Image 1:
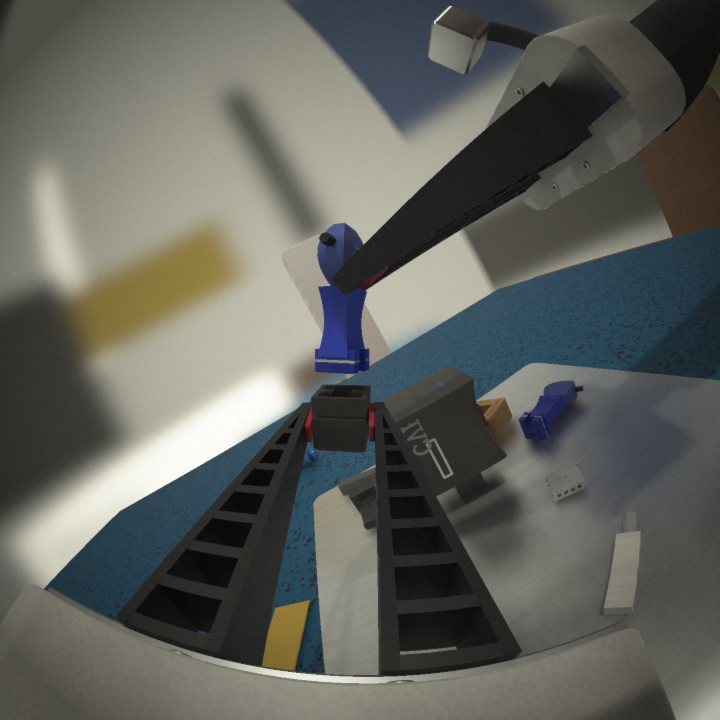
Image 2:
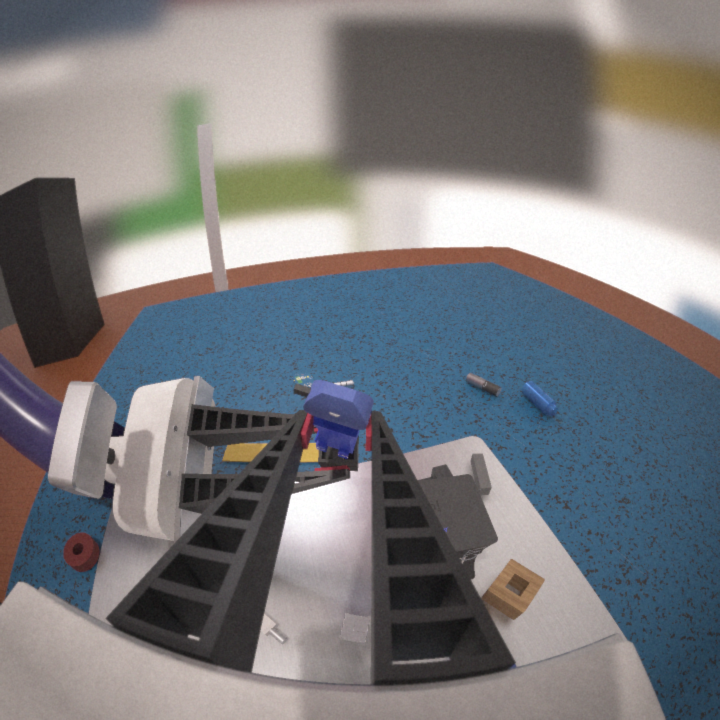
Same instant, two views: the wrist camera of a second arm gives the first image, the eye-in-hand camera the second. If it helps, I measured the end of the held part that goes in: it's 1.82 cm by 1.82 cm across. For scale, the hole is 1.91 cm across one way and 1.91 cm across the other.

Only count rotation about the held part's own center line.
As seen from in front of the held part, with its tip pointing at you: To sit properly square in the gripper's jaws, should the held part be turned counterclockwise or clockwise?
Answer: Clockwise
